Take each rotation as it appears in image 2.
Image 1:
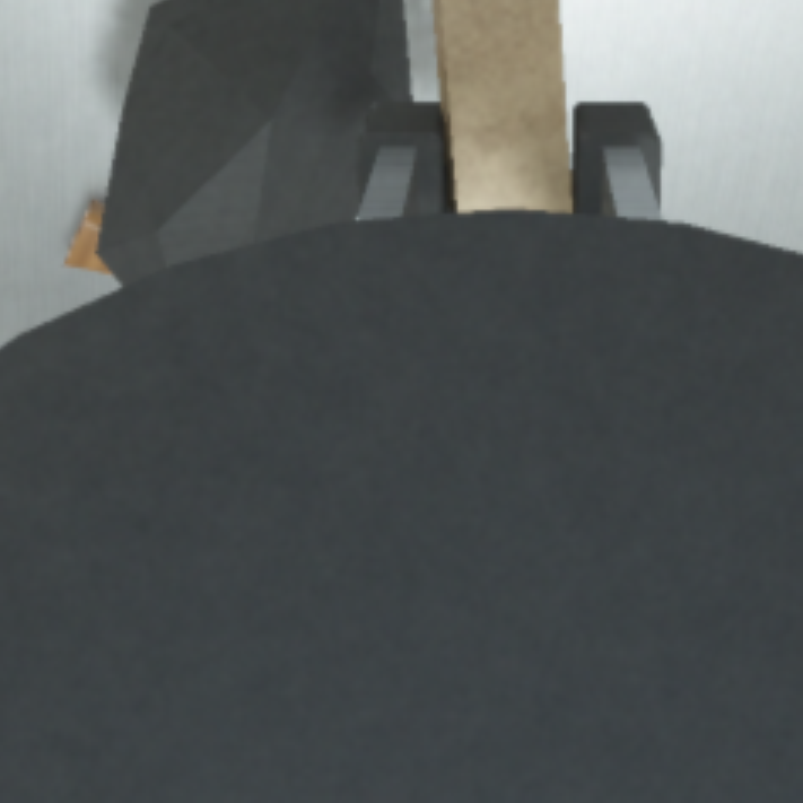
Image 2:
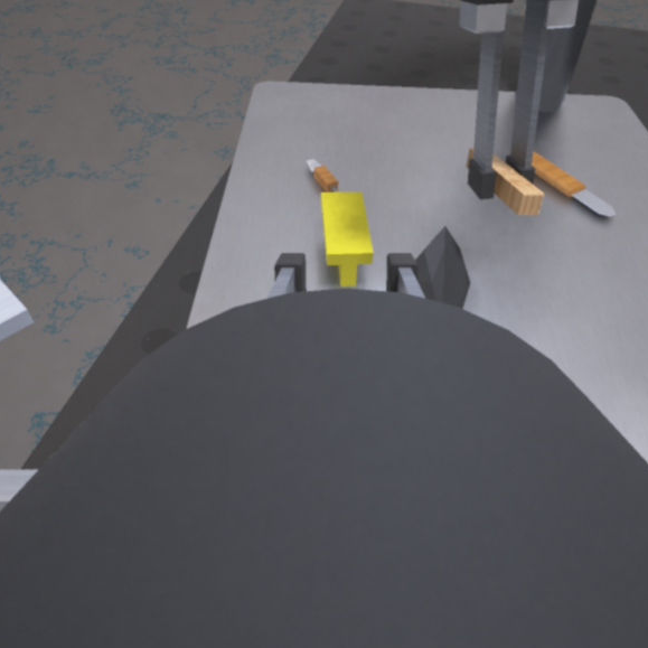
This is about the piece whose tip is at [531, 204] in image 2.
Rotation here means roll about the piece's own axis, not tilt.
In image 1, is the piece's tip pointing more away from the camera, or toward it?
Away
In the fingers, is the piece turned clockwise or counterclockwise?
Clockwise
